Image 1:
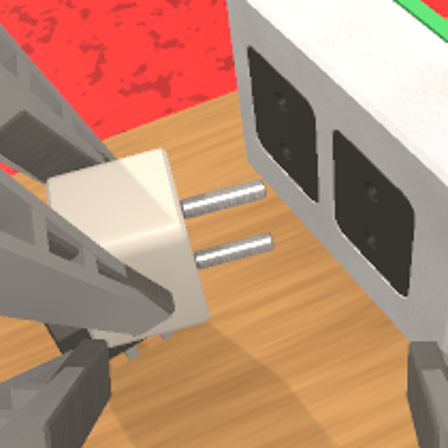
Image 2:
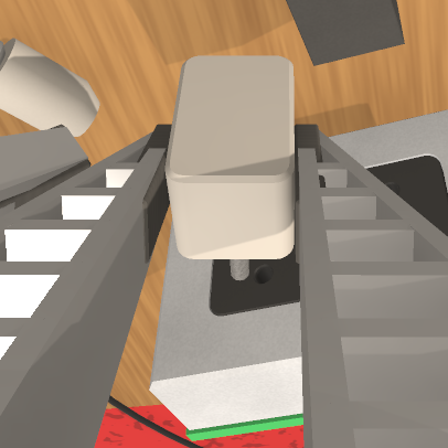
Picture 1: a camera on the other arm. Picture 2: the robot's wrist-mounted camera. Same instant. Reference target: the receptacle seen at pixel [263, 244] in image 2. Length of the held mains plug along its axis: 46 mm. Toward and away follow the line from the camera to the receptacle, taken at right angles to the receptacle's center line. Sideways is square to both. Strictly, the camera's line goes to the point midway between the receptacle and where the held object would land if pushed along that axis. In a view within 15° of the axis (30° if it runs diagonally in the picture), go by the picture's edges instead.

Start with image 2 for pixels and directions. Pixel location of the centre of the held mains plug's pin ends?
(242, 240)

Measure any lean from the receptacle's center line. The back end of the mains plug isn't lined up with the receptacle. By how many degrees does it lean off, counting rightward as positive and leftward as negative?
+17.1°

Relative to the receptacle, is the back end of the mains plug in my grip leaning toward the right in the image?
Yes

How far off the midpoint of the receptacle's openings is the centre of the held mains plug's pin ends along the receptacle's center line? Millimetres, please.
25.8 mm

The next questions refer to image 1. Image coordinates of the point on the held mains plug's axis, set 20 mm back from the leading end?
(181, 238)

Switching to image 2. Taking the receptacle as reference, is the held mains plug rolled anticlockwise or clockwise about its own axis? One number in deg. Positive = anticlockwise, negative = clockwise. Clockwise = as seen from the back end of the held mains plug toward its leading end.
0.0

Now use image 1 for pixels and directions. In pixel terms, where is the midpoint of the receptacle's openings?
(370, 216)

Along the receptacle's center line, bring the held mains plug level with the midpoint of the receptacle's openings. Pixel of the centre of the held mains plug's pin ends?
(361, 163)

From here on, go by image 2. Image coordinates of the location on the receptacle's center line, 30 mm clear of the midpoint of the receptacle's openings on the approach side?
(224, 182)

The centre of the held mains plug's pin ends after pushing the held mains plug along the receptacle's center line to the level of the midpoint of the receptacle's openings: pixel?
(276, 292)

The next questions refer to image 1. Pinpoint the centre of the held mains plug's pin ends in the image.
(268, 215)

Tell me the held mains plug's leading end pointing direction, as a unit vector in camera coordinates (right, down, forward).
[0.96, -0.26, 0.13]

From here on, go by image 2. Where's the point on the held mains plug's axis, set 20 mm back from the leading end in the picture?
(238, 188)

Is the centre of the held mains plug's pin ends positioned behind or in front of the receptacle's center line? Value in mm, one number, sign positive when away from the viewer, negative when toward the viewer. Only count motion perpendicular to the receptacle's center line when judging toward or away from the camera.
-15.9

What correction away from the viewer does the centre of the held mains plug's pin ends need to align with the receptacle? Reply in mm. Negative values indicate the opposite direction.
+15.9

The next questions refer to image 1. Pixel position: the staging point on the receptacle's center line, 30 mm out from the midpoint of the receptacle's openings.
(268, 277)
